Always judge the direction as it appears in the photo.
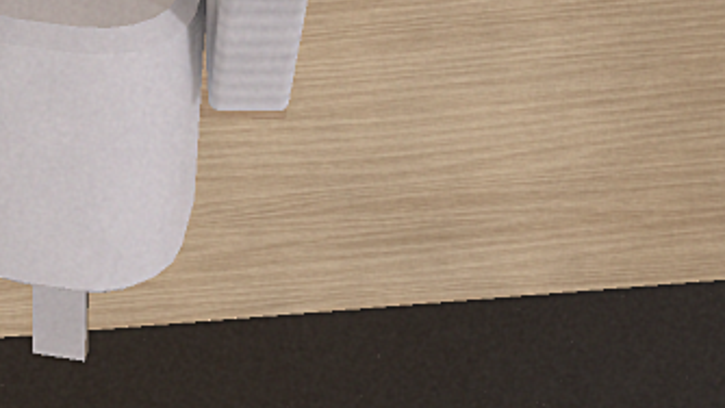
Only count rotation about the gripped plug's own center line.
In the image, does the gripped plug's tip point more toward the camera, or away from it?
away
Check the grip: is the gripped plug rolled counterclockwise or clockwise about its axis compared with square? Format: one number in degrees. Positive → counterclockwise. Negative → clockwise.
-13
